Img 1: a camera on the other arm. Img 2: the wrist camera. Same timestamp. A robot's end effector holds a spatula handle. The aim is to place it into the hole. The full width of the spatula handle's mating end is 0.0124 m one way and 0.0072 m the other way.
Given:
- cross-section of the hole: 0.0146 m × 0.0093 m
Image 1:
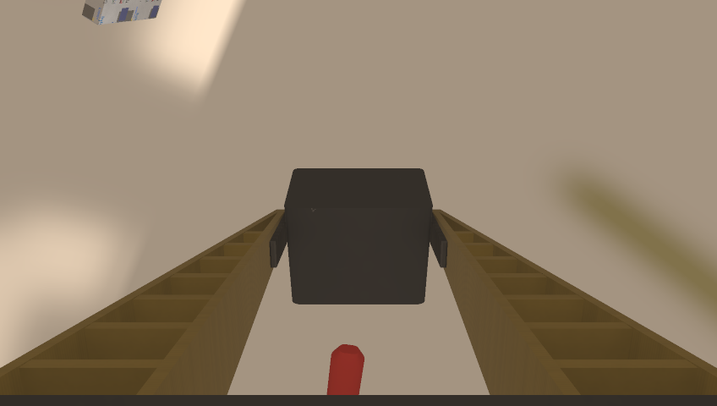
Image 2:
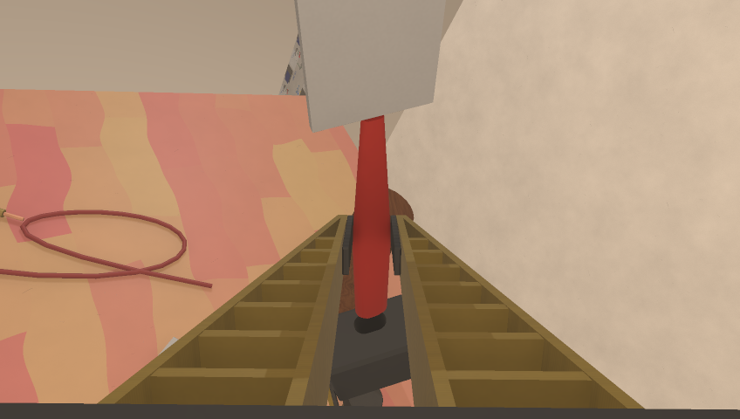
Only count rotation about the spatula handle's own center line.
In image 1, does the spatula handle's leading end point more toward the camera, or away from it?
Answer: Toward
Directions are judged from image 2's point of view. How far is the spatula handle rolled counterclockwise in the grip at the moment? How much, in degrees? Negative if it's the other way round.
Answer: 21.0
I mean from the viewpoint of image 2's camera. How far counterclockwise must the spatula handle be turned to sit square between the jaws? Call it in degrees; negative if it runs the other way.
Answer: -21.0
